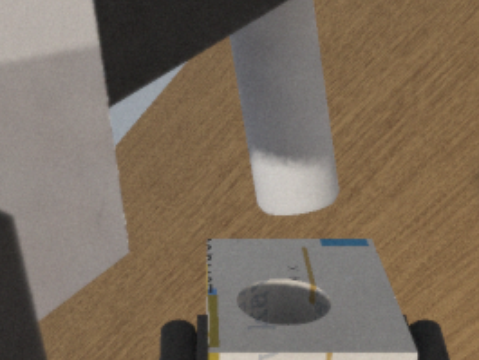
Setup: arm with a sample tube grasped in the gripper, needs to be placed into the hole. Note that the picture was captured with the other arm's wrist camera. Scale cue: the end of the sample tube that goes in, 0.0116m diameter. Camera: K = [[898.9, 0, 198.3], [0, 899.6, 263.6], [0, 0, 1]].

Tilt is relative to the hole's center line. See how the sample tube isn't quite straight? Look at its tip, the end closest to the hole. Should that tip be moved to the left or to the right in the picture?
Left
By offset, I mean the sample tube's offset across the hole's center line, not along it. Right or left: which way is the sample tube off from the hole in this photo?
It's off to the right.
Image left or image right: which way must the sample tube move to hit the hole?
Image left
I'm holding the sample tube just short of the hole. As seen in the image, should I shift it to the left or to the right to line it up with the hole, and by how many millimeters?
To the left, 1.5 mm
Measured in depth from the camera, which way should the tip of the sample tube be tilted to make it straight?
Away from the camera
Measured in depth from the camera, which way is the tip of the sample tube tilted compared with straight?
Toward the camera
